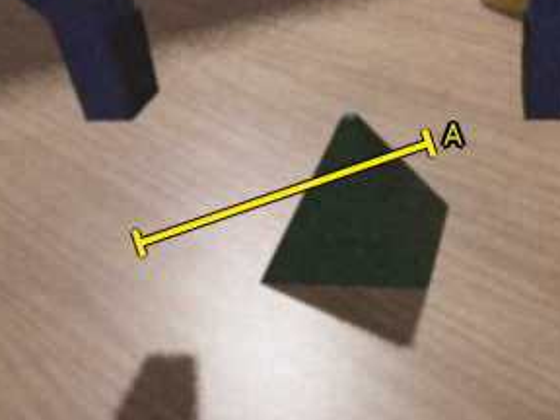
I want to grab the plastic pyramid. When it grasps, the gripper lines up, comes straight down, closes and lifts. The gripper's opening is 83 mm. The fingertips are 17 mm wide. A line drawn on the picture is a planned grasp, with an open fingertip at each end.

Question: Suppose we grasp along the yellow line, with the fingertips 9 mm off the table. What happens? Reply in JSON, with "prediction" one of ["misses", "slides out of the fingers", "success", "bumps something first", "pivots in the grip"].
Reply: {"prediction": "slides out of the fingers"}
